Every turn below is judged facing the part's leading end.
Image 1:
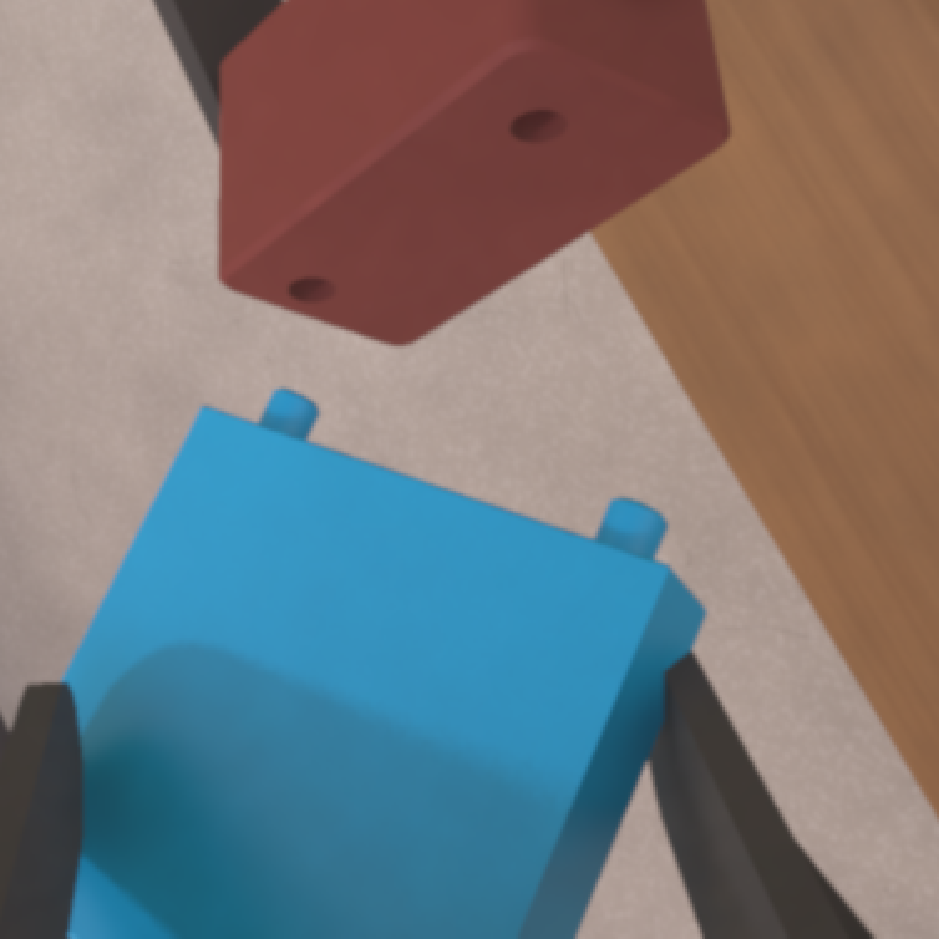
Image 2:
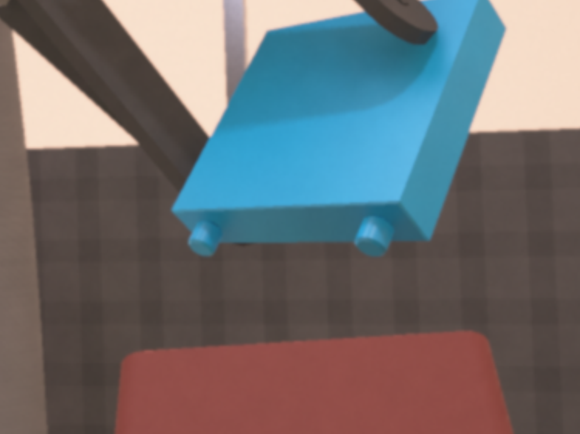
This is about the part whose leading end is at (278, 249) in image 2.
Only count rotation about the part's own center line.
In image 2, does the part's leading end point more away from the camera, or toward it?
Toward
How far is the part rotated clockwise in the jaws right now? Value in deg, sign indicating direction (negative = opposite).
28
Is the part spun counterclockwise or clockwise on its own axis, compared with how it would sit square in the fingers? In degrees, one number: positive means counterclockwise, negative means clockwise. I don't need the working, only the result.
-28
